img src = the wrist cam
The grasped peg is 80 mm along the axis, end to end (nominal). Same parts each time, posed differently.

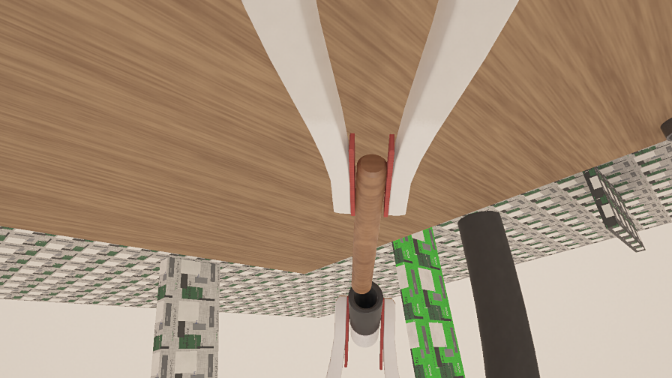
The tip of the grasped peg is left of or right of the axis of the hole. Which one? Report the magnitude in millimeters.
left, 1.9 mm

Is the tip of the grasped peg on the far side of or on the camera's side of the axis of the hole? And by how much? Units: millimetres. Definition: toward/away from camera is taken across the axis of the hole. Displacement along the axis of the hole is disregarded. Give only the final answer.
far side, 3.8 mm

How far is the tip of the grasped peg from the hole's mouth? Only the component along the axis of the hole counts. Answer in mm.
2.6 mm

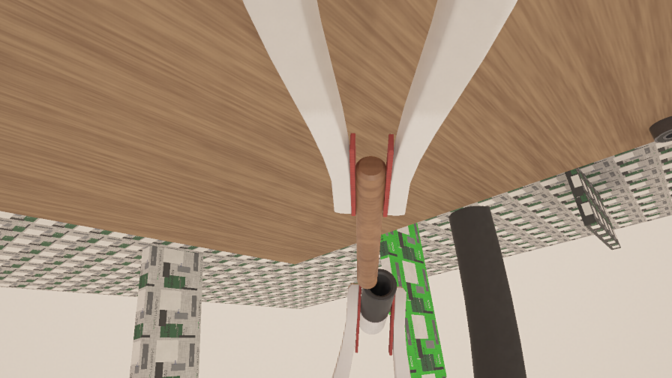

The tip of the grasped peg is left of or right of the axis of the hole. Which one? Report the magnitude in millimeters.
left, 5.8 mm

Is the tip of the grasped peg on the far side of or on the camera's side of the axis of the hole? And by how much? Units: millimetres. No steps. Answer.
camera's side, 1.5 mm

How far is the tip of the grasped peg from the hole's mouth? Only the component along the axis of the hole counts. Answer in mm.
5.1 mm

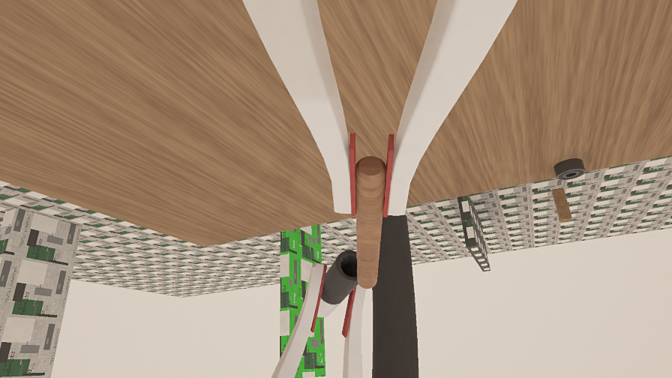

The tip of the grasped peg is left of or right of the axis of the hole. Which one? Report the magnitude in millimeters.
right, 5.5 mm

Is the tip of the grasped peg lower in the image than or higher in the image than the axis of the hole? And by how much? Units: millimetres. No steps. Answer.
lower, 7.5 mm

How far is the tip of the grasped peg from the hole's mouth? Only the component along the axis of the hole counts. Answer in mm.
3.3 mm

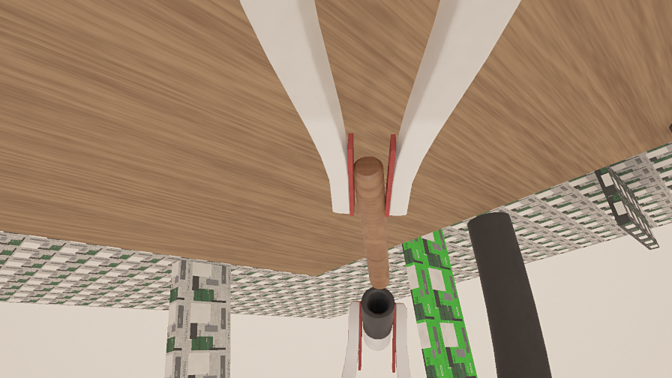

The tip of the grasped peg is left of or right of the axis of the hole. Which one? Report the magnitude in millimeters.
right, 0.5 mm

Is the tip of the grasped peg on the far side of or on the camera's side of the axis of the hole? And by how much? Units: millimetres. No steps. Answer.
far side, 5.6 mm

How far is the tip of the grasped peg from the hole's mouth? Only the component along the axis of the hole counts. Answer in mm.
11.2 mm
